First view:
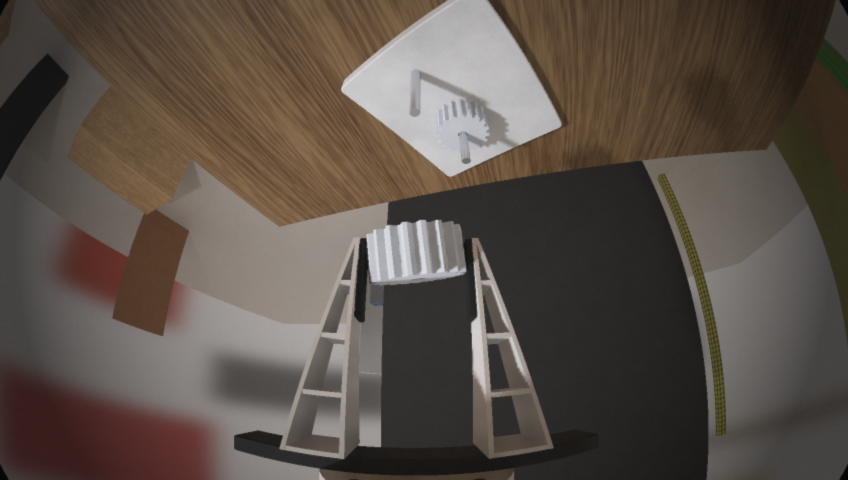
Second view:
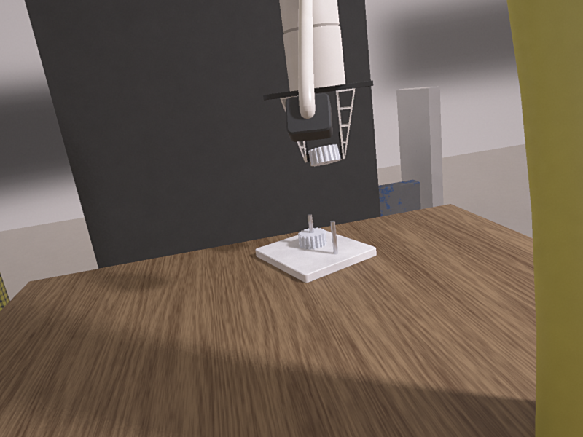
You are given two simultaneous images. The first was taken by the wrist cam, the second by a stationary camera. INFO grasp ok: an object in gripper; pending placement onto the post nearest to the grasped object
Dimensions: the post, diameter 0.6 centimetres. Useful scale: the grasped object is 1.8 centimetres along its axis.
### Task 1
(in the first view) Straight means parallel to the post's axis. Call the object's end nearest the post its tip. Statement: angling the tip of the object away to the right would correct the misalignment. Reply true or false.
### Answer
true

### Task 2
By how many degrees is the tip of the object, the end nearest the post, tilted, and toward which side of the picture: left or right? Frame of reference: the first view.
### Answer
7° to the left

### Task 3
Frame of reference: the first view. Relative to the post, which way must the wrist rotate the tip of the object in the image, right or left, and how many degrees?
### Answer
Right, 7 degrees

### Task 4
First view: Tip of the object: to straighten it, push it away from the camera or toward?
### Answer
Away

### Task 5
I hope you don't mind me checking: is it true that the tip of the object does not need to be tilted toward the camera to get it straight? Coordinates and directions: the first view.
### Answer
Yes

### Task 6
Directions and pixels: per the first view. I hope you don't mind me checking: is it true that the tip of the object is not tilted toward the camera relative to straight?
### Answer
No
